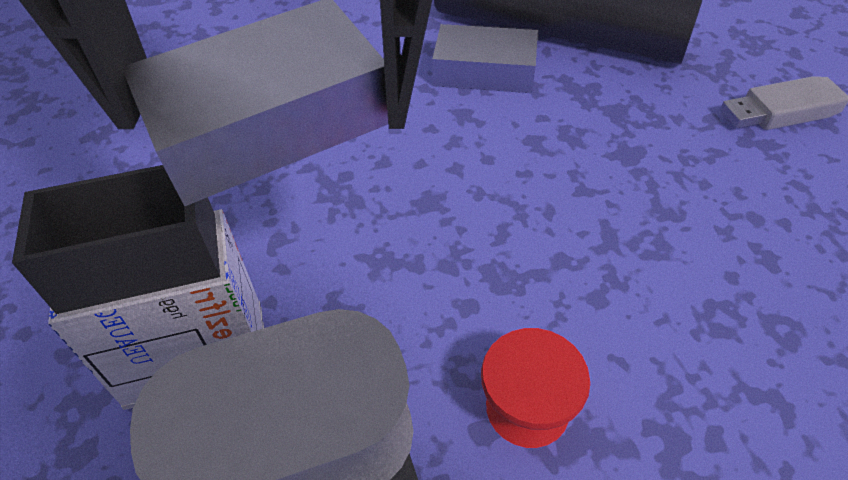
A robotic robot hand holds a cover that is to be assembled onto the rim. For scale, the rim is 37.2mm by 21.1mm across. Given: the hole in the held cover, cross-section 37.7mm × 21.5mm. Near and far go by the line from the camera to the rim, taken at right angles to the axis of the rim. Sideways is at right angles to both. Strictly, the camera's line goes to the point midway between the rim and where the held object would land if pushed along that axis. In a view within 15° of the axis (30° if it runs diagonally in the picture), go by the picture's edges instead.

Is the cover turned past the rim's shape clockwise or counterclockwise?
counterclockwise
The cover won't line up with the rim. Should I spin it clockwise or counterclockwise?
Spin it 13.2° clockwise.
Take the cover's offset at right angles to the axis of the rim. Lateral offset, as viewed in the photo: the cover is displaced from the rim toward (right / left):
Right
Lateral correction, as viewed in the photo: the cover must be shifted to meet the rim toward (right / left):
Left
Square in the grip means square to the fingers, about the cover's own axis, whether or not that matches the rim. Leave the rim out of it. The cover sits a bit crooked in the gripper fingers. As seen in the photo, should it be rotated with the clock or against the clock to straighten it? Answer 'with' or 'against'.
with
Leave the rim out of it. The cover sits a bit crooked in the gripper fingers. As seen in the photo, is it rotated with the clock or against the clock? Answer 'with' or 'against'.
against
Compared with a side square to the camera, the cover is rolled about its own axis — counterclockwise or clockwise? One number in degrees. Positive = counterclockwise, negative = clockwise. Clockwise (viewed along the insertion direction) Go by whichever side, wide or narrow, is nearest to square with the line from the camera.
8.9
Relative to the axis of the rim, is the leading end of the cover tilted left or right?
Right
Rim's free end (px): (107, 207)
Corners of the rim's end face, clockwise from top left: (24, 191), (192, 158), (195, 223), (11, 262)
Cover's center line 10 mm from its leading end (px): (258, 82)
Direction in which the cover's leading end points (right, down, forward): [0.05, 0.61, 0.79]
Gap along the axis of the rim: 20 mm
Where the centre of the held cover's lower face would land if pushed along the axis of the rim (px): (289, 193)
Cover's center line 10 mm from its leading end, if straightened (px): (259, 81)
